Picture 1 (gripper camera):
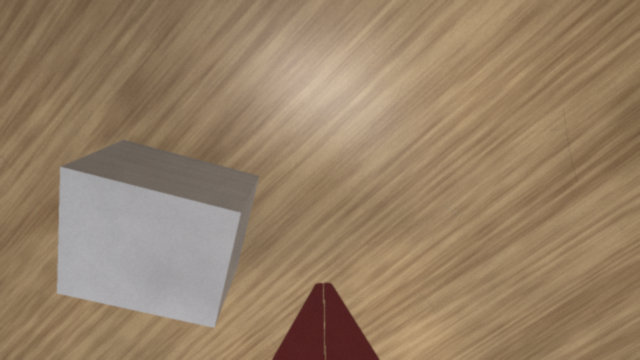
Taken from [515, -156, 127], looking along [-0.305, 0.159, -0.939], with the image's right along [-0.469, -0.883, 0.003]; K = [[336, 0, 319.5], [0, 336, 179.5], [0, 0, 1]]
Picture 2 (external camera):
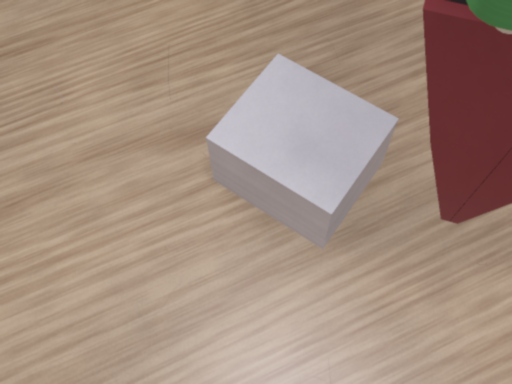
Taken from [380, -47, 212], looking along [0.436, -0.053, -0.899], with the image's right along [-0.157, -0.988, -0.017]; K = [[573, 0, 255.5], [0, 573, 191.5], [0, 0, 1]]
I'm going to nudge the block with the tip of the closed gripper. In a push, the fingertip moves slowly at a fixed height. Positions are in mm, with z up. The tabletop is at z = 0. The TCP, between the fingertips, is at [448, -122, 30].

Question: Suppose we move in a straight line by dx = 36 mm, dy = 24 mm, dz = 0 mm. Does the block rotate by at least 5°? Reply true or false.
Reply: true

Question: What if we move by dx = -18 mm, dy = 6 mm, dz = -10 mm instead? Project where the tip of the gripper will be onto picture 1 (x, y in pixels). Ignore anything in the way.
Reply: [330, 309]
